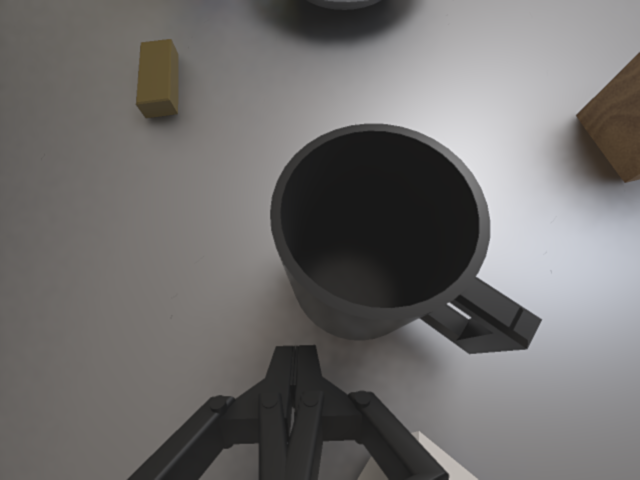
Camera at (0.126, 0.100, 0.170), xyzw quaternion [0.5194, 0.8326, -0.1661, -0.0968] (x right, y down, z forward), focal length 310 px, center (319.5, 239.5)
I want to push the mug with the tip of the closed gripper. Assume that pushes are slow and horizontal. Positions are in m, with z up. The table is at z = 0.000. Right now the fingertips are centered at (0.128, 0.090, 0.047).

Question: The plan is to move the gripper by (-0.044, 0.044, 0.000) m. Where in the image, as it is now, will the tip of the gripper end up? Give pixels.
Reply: (447, 301)

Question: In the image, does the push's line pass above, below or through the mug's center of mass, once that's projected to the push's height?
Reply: Below it

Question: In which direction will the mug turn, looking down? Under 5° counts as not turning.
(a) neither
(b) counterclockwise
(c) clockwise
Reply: b

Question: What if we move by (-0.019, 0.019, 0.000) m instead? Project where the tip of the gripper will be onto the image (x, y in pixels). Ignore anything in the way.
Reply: (363, 331)

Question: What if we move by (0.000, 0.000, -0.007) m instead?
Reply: (298, 357)

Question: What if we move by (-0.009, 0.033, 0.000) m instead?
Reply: (386, 376)

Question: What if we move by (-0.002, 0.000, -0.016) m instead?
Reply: (301, 353)

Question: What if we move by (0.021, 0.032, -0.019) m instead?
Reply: (347, 448)

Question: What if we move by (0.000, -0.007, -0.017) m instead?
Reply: (286, 350)
